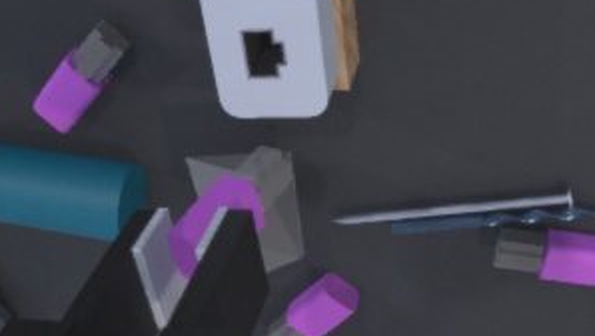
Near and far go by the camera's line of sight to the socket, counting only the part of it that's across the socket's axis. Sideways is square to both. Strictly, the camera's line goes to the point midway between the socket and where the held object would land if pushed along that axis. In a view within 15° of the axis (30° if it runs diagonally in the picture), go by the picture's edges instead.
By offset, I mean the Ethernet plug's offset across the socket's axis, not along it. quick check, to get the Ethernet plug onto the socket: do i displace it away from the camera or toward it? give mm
toward the camera, 27.9 mm
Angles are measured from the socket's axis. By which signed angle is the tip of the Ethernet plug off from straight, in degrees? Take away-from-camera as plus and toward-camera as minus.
-11.2°
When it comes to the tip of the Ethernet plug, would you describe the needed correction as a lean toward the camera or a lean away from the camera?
Away
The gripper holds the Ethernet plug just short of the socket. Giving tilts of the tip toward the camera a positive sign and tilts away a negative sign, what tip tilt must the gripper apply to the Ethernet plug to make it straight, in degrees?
-11.2°
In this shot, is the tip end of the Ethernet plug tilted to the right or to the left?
It's tilted to the right.
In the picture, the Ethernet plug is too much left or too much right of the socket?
Too much right
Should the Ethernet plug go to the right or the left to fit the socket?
It should go to the left.
